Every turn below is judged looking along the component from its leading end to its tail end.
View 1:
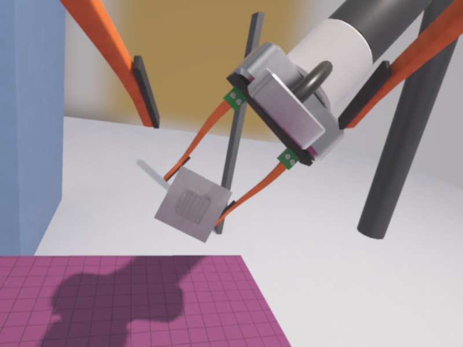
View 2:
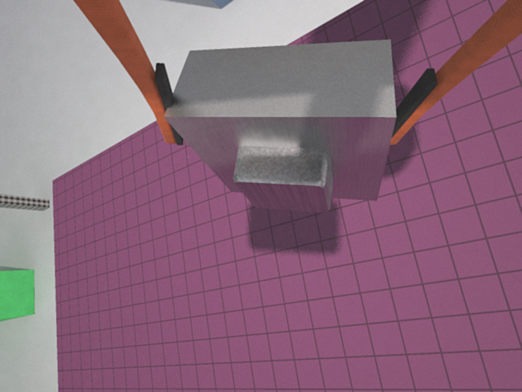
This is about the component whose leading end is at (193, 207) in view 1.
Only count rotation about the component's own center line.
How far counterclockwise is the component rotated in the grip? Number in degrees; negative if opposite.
+17
